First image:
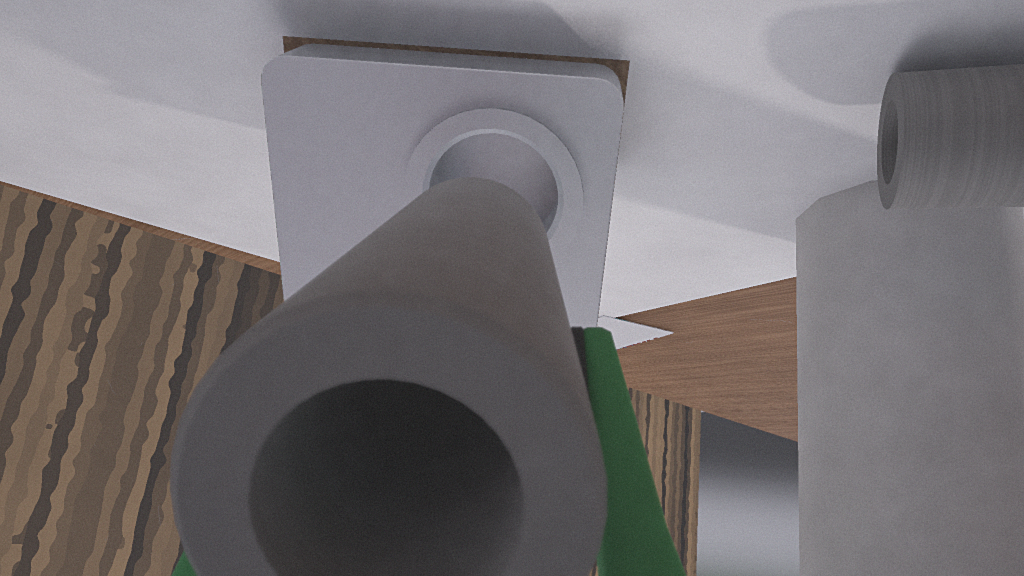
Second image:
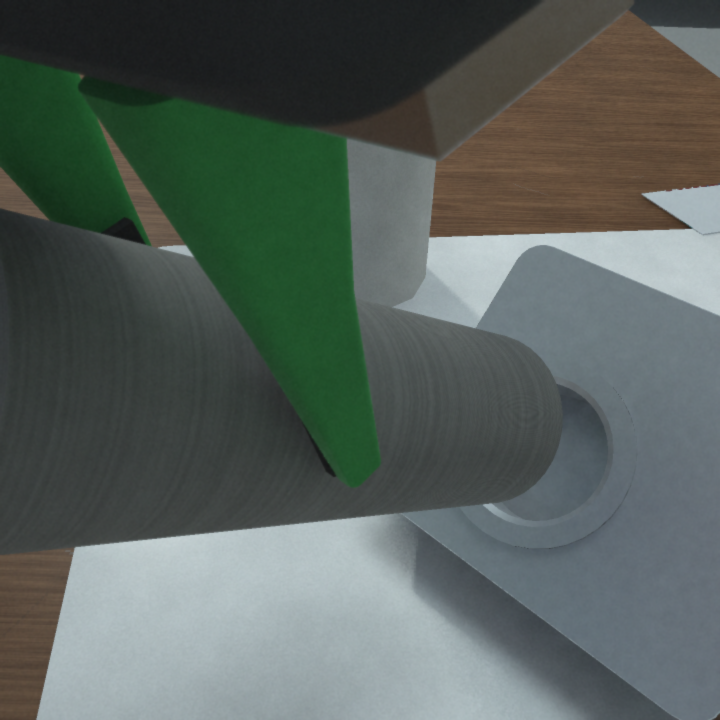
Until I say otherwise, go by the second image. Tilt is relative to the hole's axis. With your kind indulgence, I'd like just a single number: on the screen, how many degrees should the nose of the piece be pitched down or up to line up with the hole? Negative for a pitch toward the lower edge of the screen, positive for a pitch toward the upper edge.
-8°
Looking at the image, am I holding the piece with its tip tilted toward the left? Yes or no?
No
